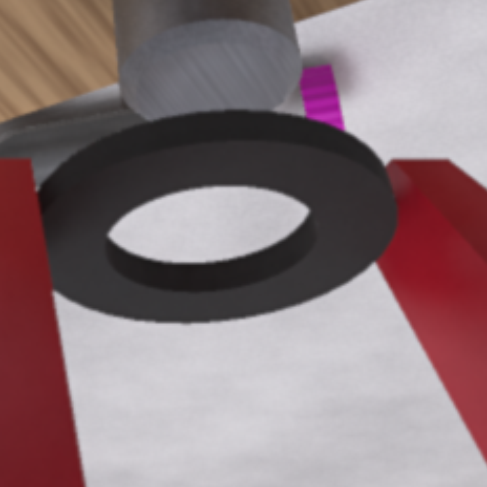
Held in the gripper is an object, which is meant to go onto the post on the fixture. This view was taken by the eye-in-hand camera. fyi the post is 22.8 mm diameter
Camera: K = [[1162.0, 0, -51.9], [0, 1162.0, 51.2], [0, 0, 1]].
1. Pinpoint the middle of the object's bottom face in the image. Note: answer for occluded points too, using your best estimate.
(205, 212)
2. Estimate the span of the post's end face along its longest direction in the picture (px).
153 px
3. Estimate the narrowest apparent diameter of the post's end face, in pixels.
88 px
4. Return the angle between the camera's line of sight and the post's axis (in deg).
54 degrees
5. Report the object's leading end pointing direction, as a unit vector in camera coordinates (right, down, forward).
[0.00, -0.78, 0.63]
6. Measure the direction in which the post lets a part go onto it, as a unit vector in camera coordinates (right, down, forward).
[0.03, -0.78, 0.63]
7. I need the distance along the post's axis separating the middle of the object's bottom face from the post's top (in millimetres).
16.3 mm
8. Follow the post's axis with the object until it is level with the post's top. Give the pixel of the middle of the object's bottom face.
(190, 101)
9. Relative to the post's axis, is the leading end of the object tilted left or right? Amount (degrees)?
left, 1 degree
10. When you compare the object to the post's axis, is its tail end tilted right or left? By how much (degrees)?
right, 1 degree
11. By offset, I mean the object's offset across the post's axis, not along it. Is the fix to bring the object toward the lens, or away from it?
Toward the lens, 1.7 mm.
